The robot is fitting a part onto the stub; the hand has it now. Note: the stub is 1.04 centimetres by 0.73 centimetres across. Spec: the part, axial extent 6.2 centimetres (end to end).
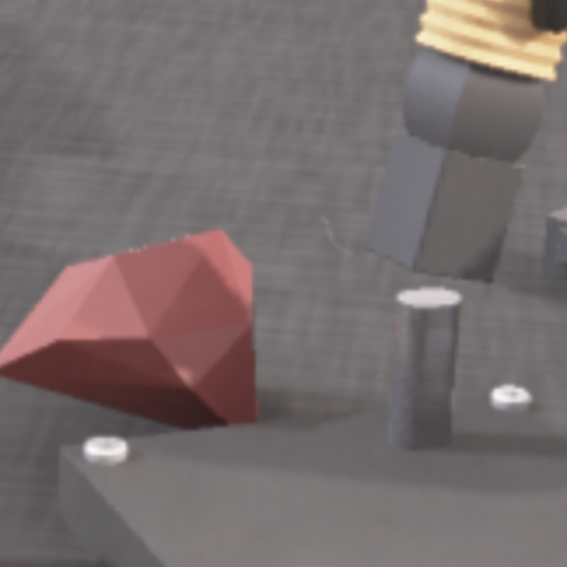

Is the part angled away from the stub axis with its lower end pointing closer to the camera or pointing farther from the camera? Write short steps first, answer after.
If it were straight, the part would be seen about 71° from end-on
It's seen about 82° from end-on
Its back end leans 82 - 71 = 11° farther from the camera, so its lower end points closer to the camera
Answer: closer
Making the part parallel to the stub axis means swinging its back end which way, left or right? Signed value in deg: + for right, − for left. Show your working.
Lower end at (427, 265)
30 mm back along its center line: (480, 76)
If it were straight, that would be at (441, 74)
The difference has a component of 39.6 px right
At about 6.63 px/mm, that's 39.6 / 6.63 = 6.0 mm
Its back end leans asin(6.0 / 30) = 12° that way, so its lower end points left
Answer: -12
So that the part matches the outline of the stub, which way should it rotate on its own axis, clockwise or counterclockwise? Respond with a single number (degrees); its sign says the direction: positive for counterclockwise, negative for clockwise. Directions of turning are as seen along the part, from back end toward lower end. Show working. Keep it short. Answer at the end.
Across its lower end, its midline runs from (386, 258) to (467, 271)
Matched to the stub, that would run from (381, 256) to (472, 274)
So it's rolled about 10° counterclockwise
Answer: -10
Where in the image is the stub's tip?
(429, 297)
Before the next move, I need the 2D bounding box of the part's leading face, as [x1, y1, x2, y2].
[360, 246, 494, 284]
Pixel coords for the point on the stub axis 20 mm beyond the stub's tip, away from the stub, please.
(438, 174)
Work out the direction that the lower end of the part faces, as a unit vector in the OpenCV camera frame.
[-0.28, 0.92, 0.26]
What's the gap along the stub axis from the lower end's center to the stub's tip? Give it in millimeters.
6.3 mm
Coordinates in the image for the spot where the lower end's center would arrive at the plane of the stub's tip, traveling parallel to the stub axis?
(425, 303)
